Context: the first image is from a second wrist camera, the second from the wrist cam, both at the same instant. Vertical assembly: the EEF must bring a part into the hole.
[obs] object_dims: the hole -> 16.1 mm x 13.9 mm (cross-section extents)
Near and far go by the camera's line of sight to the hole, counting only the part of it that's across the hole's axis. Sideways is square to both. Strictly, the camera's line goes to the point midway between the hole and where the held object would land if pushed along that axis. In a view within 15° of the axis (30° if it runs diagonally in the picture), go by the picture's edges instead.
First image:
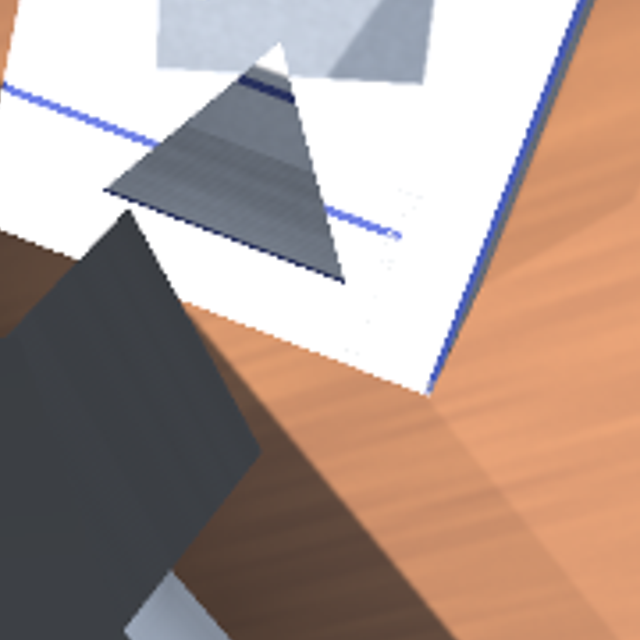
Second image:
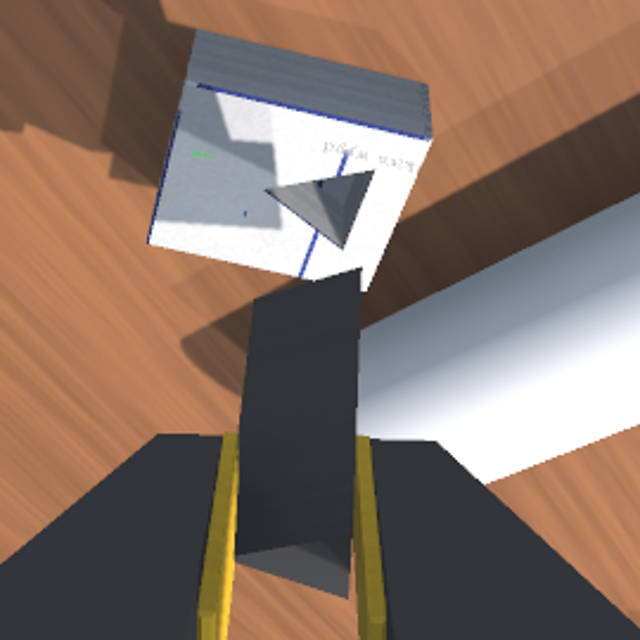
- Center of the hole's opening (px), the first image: (240, 175)
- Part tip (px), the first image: (132, 350)
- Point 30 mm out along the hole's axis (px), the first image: (57, 472)
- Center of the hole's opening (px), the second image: (326, 204)
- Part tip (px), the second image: (324, 302)
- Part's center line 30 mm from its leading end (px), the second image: (309, 530)
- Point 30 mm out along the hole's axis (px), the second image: (321, 373)
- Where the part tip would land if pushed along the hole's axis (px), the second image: (327, 204)
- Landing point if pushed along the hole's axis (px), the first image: (240, 176)
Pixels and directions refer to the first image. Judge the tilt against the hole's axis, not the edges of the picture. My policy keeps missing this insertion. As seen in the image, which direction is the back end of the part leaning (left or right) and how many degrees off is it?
Left, 7 degrees
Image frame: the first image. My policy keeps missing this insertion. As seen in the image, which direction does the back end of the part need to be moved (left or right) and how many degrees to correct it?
Right, 7 degrees
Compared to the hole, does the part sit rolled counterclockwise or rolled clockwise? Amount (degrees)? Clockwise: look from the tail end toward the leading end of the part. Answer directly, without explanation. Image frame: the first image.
Counterclockwise, 15°
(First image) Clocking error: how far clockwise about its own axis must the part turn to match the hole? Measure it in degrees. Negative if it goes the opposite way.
15
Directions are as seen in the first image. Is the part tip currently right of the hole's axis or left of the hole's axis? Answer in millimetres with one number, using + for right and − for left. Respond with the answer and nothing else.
0
